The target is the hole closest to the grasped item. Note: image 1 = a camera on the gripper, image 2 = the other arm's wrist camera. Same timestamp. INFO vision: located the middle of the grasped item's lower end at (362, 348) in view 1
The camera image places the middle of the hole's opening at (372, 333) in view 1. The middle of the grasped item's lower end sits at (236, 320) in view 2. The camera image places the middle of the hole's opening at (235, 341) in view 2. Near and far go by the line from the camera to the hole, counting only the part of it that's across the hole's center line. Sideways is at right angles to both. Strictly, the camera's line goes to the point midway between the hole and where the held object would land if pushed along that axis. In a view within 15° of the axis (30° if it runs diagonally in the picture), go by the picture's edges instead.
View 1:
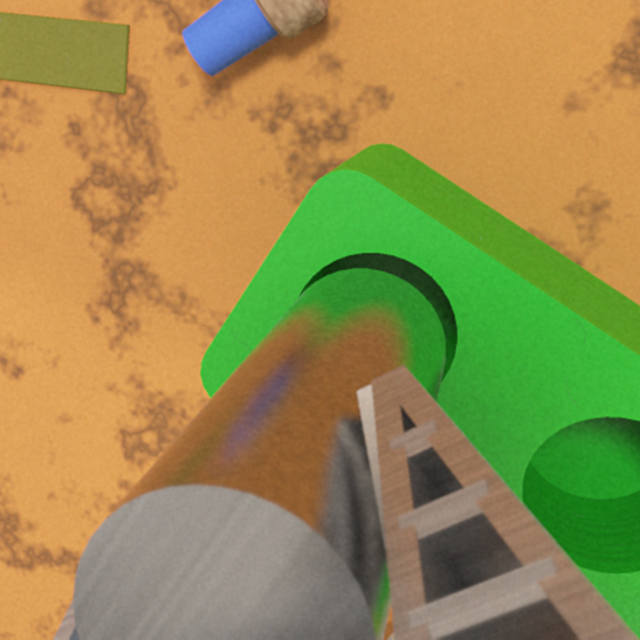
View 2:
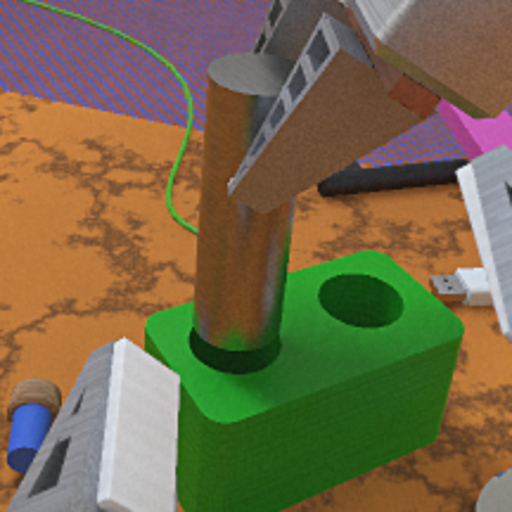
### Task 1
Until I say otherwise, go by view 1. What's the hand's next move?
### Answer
It's lined up and straight, so guide it straight in.
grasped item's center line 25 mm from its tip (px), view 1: (335, 401)
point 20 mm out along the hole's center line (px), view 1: (354, 370)
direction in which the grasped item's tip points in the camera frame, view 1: [0.29, -0.25, 0.92]
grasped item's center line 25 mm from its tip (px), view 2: (243, 251)
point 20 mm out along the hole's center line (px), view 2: (240, 288)
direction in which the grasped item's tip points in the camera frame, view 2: [-0.08, 0.88, 0.46]
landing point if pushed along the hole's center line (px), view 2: (234, 341)
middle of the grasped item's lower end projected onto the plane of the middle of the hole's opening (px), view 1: (369, 333)
